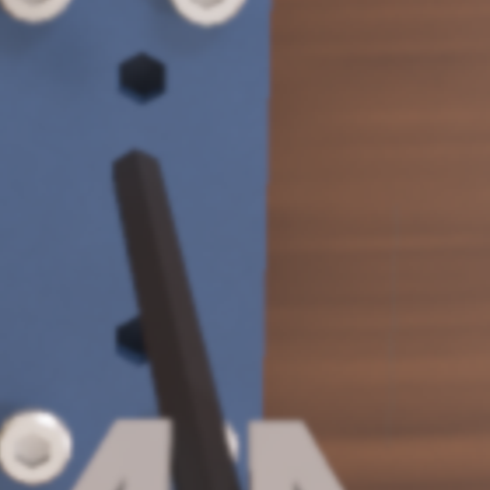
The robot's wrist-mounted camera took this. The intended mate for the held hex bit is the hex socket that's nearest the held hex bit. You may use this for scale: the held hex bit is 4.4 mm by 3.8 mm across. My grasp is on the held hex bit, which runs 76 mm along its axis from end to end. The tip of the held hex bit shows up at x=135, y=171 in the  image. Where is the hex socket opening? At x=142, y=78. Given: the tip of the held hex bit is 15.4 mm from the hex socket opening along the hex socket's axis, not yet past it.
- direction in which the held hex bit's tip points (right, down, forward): [-0.11, -0.27, 0.96]

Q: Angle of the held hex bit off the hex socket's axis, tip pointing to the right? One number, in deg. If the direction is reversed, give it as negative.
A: -7
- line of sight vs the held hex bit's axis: 22°

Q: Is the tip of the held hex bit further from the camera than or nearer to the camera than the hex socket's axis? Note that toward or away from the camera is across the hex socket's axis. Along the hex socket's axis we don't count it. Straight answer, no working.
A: further

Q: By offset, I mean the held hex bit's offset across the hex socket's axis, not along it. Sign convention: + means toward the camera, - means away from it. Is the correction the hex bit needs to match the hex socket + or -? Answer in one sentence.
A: The correction is +.

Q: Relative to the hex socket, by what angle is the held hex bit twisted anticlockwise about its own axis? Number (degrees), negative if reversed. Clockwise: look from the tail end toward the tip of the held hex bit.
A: 3

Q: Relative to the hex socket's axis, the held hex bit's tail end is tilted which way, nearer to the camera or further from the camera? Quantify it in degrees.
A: further, 4°
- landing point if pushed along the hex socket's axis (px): x=141, y=121
